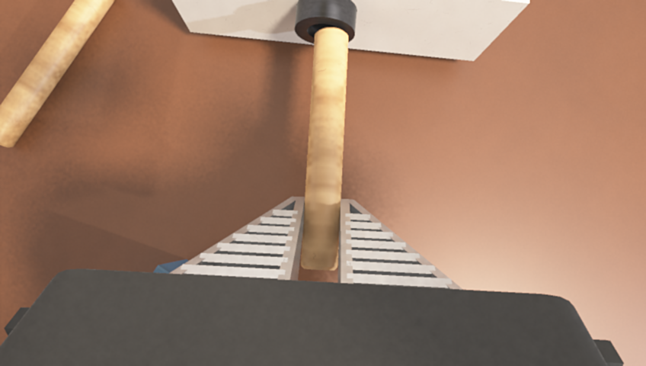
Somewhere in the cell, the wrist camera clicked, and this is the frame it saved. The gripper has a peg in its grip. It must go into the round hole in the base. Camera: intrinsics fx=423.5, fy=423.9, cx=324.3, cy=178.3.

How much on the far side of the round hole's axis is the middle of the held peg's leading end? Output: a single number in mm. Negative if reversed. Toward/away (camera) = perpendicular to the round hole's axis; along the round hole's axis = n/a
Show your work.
Tip at [331, 34], round hole at [324, 32]
Gap along the axis ≈ 1.5 mm
Pushed straight in, it lands at [332, 30]
Its miss has a component of 2.8 px closer to the camera
Scale that way ≈ 1.41 px/mm
Offset = 2.8 / 1.41 = 2.0 mm
Final answer: -2.0
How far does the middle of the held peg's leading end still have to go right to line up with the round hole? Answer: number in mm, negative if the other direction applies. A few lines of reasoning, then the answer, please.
Tip at [331, 34], round hole at [324, 32]
Gap along the axis ≈ 1.5 mm
Pushed straight in, it lands at [332, 30]
Its miss has a component of 7.1 px right
Scale that way ≈ 2.95 px/mm
Offset = 7.1 / 2.95 = 2.4 mm
Final answer: -2.4
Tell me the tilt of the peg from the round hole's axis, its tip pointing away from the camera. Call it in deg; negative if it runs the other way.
2
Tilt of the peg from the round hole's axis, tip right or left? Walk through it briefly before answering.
Tip at [331, 34]
50 mm back along its center line: [323, 181]
If it were straight, that would be at [318, 181]
The difference has a component of 5.5 px right
At about 3.14 px/mm, that's 5.5 / 3.14 = 1.8 mm
Its back end leans asin(1.8 / 50) = 2° that way, so its tip points left
Final answer: left
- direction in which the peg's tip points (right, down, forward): [0.05, -0.98, 0.17]
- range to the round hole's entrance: 15.3 cm
